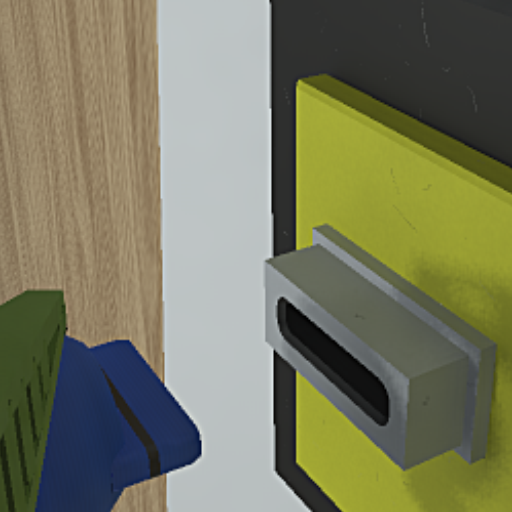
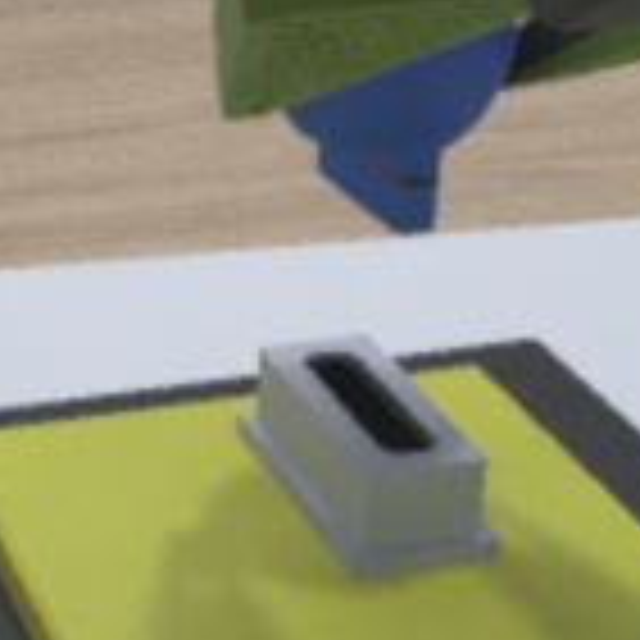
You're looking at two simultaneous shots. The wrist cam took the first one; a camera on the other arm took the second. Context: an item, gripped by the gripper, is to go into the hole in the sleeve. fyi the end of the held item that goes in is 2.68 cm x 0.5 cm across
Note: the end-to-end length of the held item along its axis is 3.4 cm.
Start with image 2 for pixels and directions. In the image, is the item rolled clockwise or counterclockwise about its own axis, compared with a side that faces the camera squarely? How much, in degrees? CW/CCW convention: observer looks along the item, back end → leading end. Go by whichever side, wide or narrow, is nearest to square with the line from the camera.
25 degrees counterclockwise
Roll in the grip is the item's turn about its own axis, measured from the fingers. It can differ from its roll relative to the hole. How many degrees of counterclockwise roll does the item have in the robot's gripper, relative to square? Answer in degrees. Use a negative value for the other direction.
0
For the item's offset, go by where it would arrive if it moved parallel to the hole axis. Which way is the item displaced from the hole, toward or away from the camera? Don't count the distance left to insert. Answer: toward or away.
away
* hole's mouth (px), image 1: [329, 358]
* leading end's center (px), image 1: [161, 394]
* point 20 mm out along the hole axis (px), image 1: [206, 402]
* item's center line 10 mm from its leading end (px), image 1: [91, 417]
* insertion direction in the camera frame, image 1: [0.84, -0.22, 0.49]
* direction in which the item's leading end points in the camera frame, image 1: [0.86, -0.20, 0.46]
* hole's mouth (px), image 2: [368, 400]
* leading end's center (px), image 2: [373, 200]
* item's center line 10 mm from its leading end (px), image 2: [379, 120]
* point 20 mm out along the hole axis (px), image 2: [380, 250]
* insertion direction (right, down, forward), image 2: [0.02, 0.85, 0.52]
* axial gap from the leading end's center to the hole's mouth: 24.7 mm
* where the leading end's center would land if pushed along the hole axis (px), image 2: [358, 385]
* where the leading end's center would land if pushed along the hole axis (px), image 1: [313, 341]
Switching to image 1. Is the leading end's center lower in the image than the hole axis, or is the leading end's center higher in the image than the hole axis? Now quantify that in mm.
3.1 mm higher
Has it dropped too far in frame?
No
